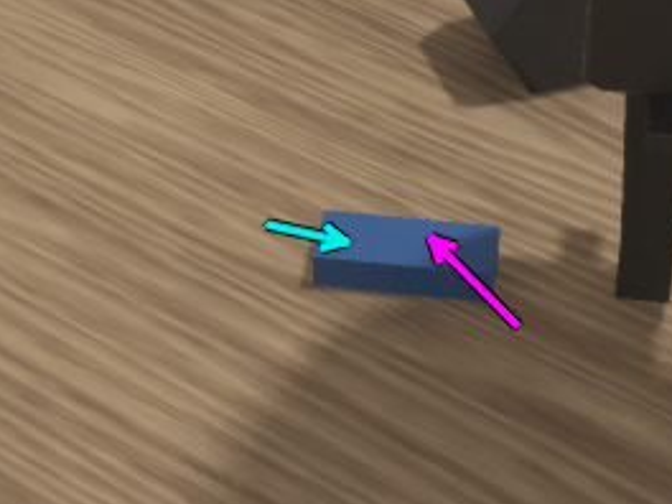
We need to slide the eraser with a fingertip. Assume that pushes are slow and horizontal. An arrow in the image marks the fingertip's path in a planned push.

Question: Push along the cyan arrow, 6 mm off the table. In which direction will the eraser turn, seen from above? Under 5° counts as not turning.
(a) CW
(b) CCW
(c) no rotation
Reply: c
